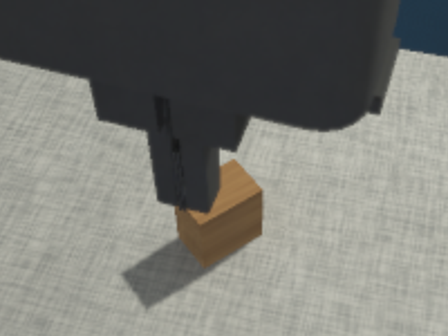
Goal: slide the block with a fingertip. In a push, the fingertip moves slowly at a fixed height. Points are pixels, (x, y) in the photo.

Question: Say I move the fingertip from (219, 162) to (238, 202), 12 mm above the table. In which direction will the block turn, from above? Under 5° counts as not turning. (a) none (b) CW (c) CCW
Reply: b
